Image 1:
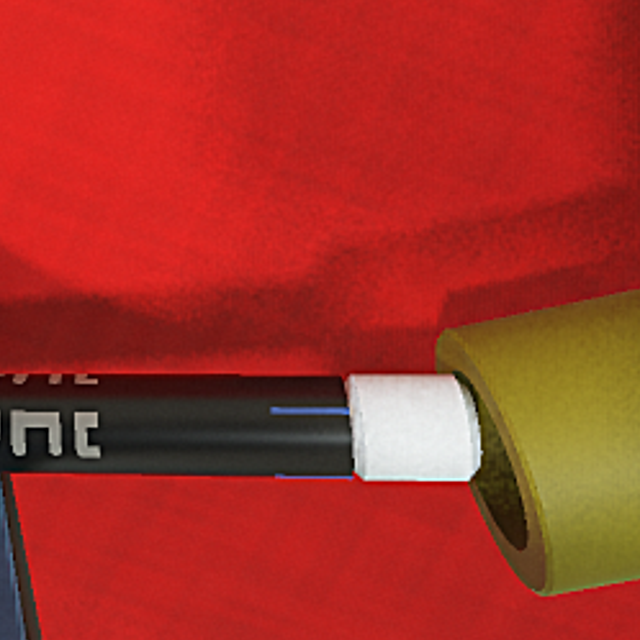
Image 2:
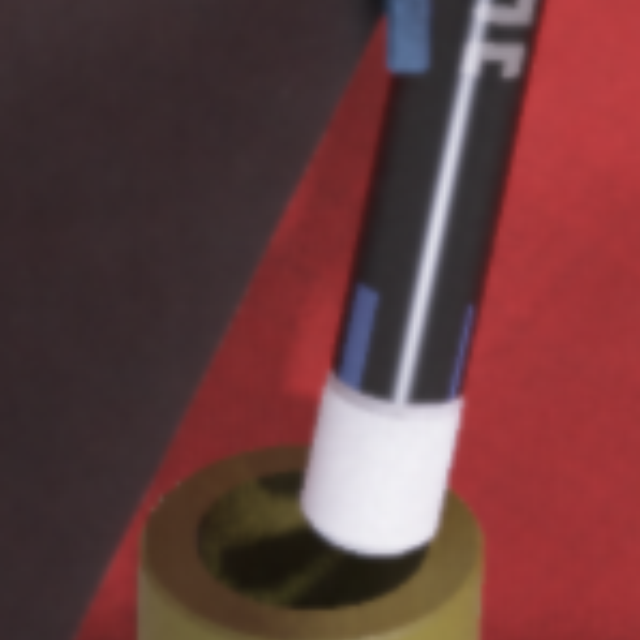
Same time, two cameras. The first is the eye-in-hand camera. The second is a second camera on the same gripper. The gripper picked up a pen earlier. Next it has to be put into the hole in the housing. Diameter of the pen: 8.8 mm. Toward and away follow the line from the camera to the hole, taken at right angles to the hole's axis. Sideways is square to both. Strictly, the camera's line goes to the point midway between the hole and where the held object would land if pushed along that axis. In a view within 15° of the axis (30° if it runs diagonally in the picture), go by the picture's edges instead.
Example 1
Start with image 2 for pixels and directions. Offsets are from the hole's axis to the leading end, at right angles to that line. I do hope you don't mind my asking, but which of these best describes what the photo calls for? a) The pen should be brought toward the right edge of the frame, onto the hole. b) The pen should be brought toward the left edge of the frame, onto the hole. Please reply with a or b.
b
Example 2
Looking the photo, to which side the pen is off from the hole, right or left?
Right
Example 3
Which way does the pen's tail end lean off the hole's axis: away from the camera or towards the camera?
away
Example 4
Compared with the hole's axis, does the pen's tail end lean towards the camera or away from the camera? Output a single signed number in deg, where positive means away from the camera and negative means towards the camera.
8
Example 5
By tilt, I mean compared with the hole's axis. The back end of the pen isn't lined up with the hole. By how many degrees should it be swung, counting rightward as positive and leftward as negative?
-8°
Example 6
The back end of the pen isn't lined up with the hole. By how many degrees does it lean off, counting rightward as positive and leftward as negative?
+8°
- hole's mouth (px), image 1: [486, 457]
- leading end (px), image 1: [470, 427]
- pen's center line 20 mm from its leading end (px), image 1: [234, 425]
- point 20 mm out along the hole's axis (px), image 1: [260, 502]
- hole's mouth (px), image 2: [313, 537]
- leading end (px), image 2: [365, 527]
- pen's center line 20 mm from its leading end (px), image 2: [427, 233]
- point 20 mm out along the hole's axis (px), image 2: [325, 257]
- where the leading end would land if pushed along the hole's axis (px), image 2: [365, 538]
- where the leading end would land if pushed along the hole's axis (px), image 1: [480, 425]
